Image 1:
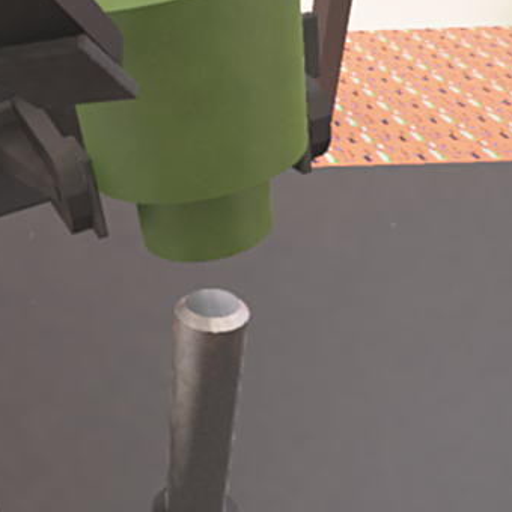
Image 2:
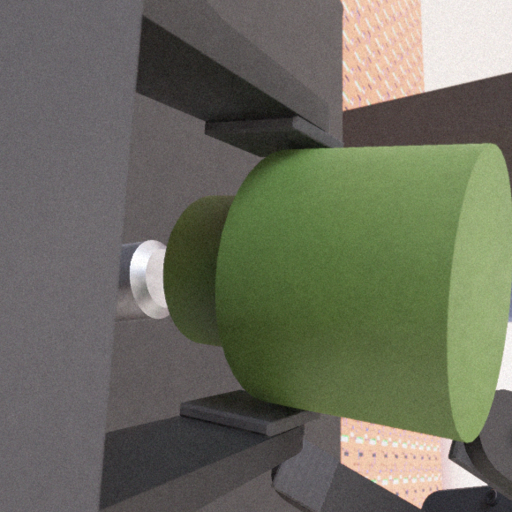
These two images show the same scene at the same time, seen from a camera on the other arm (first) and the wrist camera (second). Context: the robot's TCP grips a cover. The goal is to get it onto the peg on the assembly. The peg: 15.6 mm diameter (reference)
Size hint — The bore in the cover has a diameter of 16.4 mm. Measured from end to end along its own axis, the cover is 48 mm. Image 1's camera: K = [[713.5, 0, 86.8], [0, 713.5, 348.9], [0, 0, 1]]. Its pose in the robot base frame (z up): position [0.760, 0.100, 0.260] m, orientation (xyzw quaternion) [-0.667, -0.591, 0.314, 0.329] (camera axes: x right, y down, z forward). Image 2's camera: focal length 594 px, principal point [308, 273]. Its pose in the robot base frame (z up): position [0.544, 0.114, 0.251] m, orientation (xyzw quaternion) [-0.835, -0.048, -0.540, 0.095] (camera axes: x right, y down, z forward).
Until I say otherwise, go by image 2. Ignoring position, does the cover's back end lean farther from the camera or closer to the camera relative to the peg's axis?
closer
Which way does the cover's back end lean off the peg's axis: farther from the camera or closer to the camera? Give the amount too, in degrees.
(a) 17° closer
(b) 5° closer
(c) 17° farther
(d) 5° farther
b
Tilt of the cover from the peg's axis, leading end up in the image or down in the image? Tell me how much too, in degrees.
10° up
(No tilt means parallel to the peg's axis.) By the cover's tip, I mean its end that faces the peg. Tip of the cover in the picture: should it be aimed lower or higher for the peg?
lower
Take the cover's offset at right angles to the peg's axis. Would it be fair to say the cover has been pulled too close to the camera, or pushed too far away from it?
pulled
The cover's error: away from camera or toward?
Toward the camera.
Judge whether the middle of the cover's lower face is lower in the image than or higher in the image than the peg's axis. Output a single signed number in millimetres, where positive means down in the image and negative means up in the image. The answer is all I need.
-0.4
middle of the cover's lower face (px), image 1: [207, 230]
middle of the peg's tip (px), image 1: [212, 303]
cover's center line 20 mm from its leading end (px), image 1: [193, 136]
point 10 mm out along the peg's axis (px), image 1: [216, 261]
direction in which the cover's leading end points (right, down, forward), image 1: [0.22, 0.80, 0.56]
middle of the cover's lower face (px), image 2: [212, 269]
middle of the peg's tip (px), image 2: [165, 278]
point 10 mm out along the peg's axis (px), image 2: [208, 272]
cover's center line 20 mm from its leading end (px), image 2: [312, 278]
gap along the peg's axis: 14.4 mm
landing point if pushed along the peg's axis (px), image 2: [147, 278]
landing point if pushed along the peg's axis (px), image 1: [202, 290]
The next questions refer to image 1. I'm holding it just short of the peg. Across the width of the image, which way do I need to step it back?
To the right.
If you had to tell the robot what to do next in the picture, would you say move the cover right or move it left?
I'd say move it right.
